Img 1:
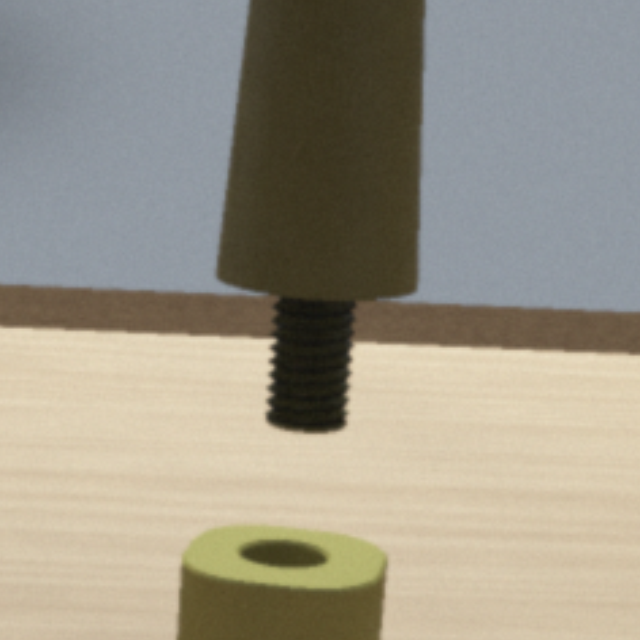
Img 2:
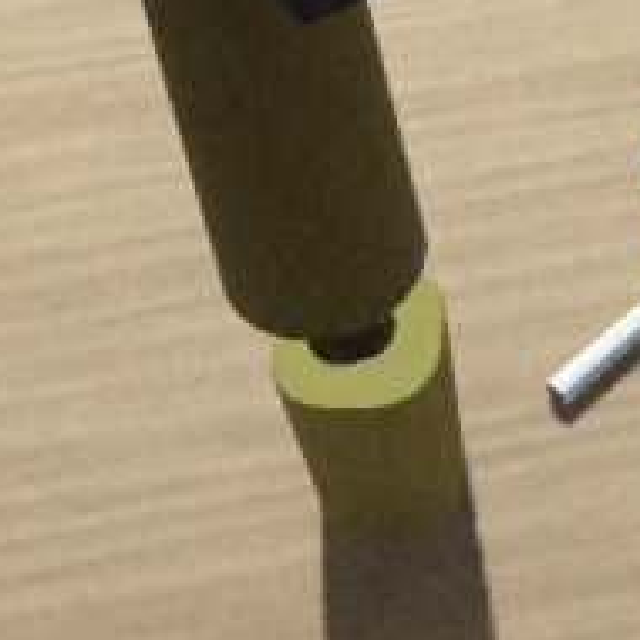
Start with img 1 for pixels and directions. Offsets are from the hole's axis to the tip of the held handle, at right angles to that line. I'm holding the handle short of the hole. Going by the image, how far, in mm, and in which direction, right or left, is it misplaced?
1 mm, right
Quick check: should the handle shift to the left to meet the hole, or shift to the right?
It should shift to the left.
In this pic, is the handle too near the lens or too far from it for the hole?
Too near
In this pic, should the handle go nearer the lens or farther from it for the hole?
Farther
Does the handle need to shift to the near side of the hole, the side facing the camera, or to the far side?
far
